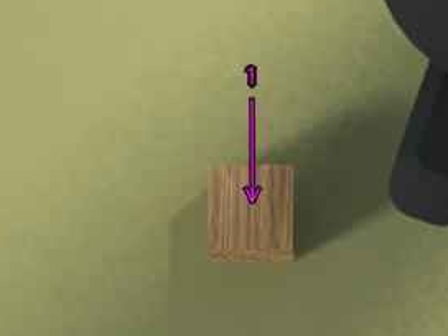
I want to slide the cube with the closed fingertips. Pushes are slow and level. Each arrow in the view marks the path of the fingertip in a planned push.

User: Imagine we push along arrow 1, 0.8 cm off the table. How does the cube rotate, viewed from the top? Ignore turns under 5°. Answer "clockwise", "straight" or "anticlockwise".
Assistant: straight
